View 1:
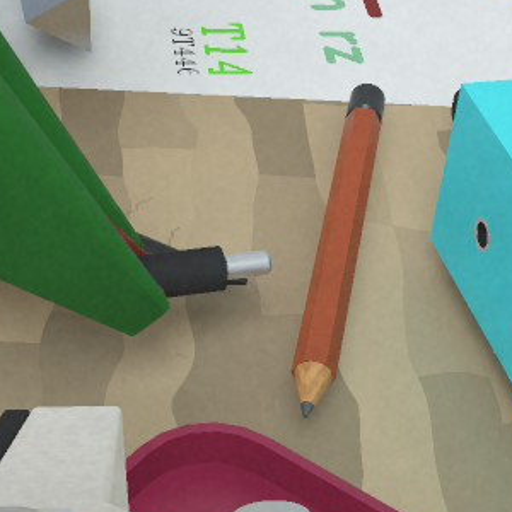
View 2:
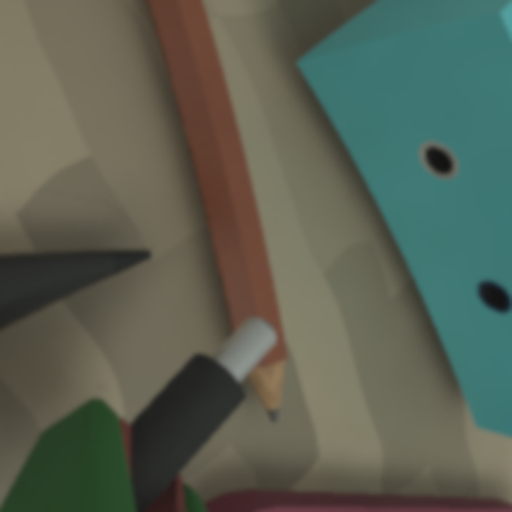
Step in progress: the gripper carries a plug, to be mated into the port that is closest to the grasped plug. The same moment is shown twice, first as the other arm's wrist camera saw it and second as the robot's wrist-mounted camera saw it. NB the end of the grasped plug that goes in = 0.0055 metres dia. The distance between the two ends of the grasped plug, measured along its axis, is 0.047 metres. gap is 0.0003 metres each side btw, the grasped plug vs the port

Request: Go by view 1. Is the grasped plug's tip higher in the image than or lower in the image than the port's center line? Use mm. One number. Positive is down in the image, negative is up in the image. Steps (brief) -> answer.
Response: Tip at (269, 262), port at (482, 235)
Gap along the axis ≈ 50.6 mm
Pushed straight in, it lands at (477, 237)
Its miss has a component of 1.5 px down in the image
Scale that way ≈ 4.31 px/mm
Offset = 1.5 / 4.31 = 0.3 mm
Final answer: +0.3
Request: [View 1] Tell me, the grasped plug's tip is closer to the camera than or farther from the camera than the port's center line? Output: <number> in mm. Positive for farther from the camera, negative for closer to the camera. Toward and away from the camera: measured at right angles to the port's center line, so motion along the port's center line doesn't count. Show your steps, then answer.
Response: View 1: tip at (269, 262), port at (482, 235)
View 2: tip at (265, 326), port at (438, 160)
Let g be the gap along the axis, d the offset away from view 1's camera, and s the offset downward in view 1
s ≈ 0.3 mm
In view 1 it looks 47.4 mm out along the axis: 0.91 g + 0.41 d = 47.4
In view 2 it looks -2.9 mm across the axis (right is positive): -0.99 d + 0.13 s = -2.9
Solving: g = 50.8 mm, d = 3.0 mm
Final answer: +3.0
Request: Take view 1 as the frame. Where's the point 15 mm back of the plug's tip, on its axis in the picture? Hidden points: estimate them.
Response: (203, 270)
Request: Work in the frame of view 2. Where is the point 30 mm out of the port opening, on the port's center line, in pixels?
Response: (355, 254)
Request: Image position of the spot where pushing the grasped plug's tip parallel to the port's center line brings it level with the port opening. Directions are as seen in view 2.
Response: (425, 151)
